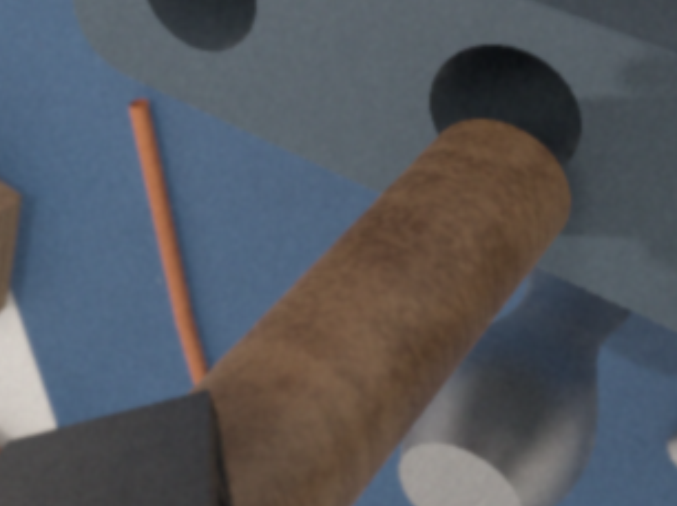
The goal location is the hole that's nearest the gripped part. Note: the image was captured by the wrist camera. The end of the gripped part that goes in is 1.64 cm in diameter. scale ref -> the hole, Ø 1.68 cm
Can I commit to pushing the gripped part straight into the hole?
No. Swing the gripped part's tail end 2.3 deg to the right, pivoting on its tip. Shift the gripped part 4 mm to the left and 5 mm nearer to the camera. Then slide it straight in.

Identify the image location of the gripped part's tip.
(495, 186)

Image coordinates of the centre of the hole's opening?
(502, 115)

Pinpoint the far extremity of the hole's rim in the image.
(465, 164)

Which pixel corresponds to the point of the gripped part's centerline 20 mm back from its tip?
(407, 288)

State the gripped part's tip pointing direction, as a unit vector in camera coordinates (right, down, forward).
[0.61, -0.51, 0.61]

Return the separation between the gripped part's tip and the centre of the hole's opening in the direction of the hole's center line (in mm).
4

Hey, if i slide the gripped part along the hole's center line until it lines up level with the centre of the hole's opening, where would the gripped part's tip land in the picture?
(508, 169)

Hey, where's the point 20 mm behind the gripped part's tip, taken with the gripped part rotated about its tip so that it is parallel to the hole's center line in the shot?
(417, 290)
